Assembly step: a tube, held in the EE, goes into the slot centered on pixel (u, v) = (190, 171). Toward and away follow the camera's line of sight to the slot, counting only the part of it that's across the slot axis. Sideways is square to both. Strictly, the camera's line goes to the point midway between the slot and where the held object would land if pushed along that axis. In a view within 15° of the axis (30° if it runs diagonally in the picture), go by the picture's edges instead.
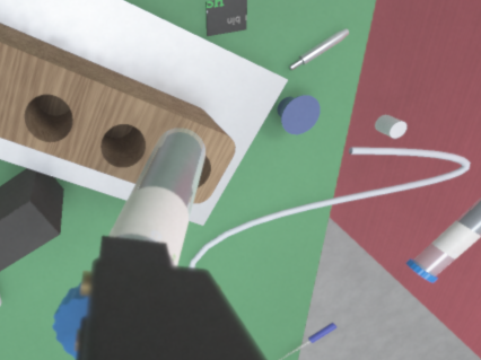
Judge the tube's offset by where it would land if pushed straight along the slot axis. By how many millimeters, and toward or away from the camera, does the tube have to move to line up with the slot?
31.1 mm away from the camera.

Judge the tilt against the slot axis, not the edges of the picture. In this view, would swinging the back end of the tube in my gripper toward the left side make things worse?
Yes
